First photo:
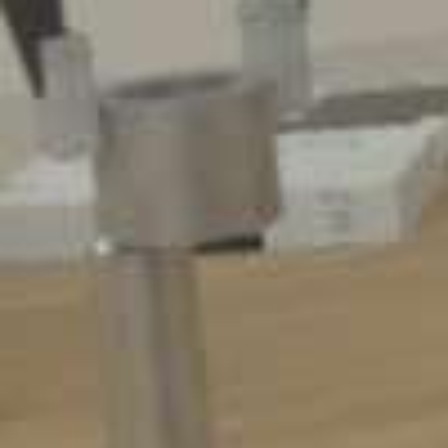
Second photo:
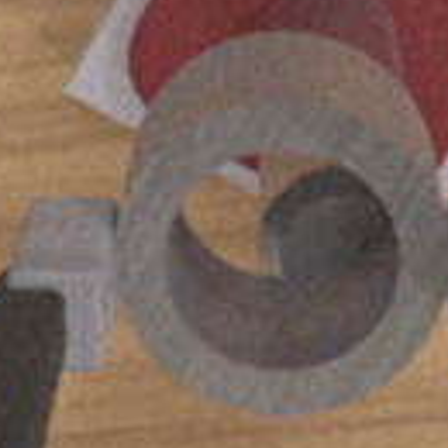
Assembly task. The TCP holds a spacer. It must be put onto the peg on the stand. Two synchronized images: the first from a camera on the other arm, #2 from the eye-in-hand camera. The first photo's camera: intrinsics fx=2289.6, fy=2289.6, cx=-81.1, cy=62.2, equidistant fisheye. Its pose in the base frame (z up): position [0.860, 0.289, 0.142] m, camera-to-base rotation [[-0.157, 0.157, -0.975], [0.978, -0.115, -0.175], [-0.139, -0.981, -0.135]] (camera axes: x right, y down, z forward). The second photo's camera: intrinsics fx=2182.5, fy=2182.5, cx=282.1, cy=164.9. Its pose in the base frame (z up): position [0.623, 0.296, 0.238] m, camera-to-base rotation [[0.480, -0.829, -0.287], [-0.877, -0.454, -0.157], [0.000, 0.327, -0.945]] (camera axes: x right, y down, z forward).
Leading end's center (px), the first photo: (192,224)
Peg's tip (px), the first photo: (136,225)
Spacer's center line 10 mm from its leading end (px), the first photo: (183,148)
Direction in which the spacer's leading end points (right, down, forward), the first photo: [0.14, 0.98, 0.14]
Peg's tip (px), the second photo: (345,256)
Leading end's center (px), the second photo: (282,177)
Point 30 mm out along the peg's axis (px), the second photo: (357,423)
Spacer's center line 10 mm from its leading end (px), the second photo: (282,222)
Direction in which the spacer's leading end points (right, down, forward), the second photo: [0.00, -0.33, 0.95]
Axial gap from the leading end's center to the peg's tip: 0.000 m
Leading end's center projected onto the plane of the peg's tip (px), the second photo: (282,176)
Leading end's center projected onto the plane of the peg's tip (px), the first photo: (192,225)
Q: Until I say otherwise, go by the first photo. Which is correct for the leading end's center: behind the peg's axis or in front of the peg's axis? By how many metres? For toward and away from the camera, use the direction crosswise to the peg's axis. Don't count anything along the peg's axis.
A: In front, 0.004 m
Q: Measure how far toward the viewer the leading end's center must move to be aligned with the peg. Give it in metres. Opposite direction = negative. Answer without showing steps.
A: -0.004
